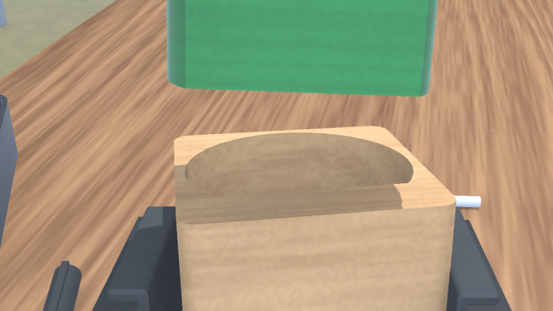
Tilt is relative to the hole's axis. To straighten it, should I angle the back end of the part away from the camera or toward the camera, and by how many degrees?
Toward the camera, 5 degrees
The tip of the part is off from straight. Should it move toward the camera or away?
away
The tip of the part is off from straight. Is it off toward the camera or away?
toward
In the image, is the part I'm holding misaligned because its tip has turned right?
No
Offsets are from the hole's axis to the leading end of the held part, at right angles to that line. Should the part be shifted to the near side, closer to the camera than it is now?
No
